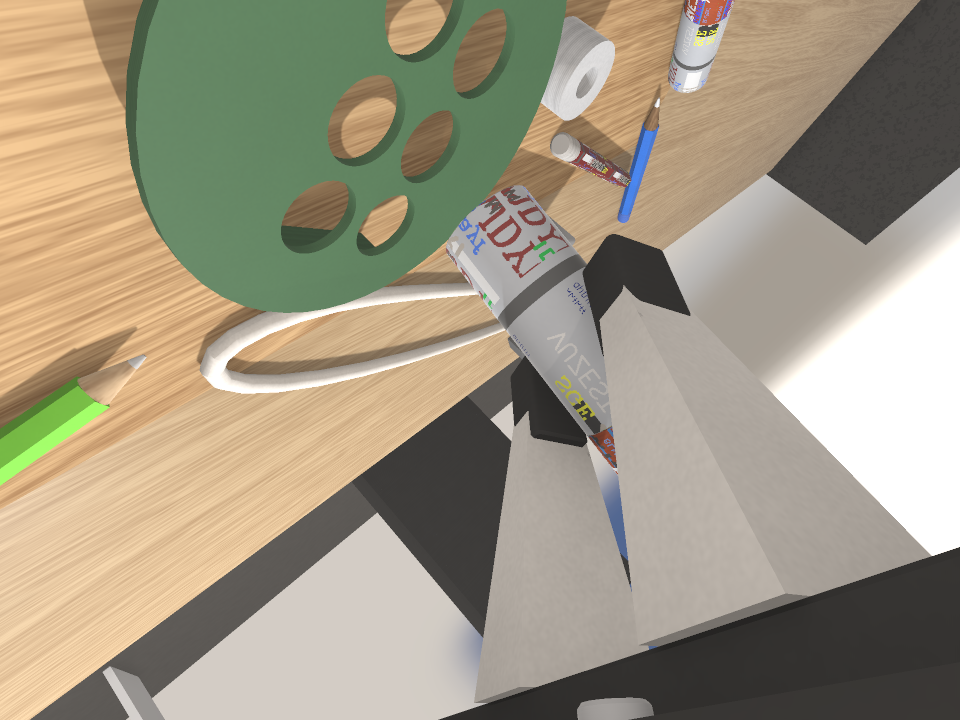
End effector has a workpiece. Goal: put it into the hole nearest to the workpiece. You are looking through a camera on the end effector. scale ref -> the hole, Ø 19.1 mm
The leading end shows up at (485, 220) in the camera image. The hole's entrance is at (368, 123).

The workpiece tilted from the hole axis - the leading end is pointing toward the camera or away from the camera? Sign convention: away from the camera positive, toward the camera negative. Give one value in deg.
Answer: -6
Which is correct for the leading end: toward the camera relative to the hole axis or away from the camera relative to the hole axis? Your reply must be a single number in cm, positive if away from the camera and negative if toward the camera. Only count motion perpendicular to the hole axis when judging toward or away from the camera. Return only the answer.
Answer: -0.06
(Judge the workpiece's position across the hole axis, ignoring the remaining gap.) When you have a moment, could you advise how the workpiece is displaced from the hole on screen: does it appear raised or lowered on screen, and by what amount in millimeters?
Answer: Raised, 0.9 mm
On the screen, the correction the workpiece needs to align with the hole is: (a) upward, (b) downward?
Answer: (b) downward
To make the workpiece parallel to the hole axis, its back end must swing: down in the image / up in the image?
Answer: up
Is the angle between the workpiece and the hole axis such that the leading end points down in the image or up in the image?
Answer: up
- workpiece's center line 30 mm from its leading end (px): (588, 351)
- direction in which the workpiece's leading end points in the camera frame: [-0.60, -0.79, 0.11]
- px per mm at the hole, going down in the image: 5.1
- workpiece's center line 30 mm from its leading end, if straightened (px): (609, 331)
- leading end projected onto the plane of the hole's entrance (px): (369, 118)
